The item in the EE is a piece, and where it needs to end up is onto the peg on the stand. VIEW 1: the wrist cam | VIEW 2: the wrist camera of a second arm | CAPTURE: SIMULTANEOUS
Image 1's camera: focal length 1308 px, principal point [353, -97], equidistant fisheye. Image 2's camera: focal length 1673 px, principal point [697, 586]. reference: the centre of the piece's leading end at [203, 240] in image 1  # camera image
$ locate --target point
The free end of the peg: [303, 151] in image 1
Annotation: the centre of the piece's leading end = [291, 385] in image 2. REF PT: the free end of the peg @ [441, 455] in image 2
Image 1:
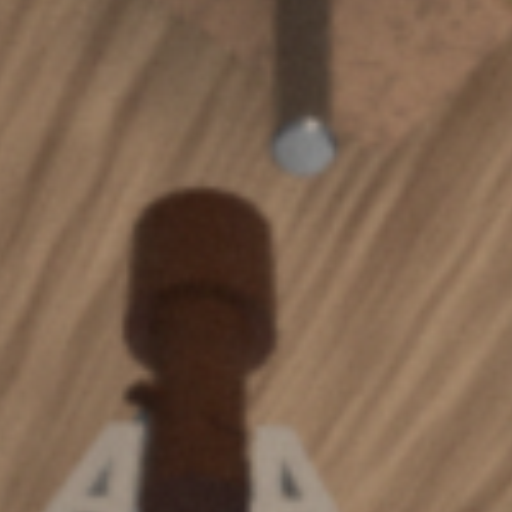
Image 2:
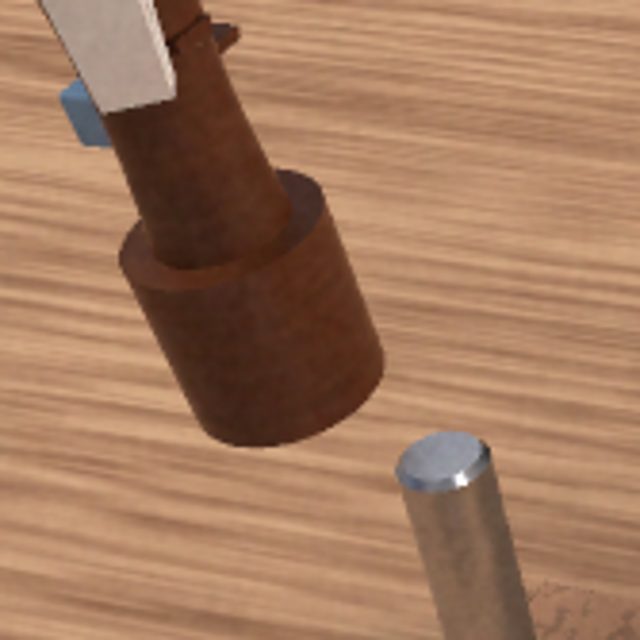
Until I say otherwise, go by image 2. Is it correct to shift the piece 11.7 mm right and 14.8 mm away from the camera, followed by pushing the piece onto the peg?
Not yet. That move goes the wrong way. Swing the piece's back end 4° right, pivoting on its leading end. Shift the piece 11.7 mm right and 14.8 mm towards the camera. Then push it straight on.
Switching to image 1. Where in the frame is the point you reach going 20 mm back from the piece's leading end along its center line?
[199, 345]
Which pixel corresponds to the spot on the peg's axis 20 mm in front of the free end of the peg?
[302, 243]
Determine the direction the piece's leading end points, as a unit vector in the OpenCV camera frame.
[-0.07, -0.45, 0.89]
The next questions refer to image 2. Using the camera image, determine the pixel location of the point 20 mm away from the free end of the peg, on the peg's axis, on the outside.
[391, 269]
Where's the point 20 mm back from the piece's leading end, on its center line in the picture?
[214, 211]
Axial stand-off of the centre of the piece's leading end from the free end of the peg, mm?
2.5 mm
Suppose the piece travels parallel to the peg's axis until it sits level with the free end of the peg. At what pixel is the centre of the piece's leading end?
[298, 406]
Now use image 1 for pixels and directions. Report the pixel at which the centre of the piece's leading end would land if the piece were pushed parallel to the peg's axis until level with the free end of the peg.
[204, 229]
